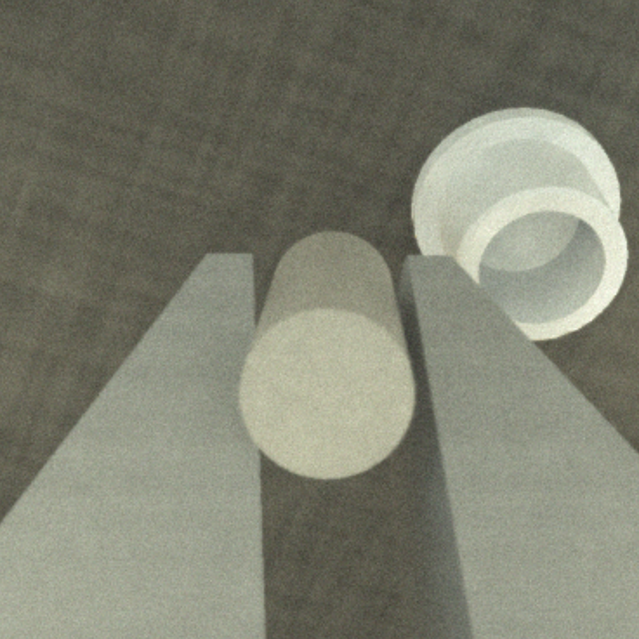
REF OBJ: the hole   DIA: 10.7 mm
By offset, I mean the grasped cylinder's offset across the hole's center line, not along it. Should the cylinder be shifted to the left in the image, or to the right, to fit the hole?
It should be shifted to the right.
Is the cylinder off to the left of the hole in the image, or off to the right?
It's off to the left.
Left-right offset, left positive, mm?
16.5 mm
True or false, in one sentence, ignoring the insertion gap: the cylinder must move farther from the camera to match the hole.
True, it must move farther from the camera.
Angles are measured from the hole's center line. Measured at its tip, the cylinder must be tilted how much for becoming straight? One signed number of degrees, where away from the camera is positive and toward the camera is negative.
-20.6°
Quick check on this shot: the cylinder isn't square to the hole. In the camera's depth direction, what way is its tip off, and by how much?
Away from the camera, 20.6°
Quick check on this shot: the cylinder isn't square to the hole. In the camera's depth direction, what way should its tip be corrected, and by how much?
Toward the camera, 20.6°
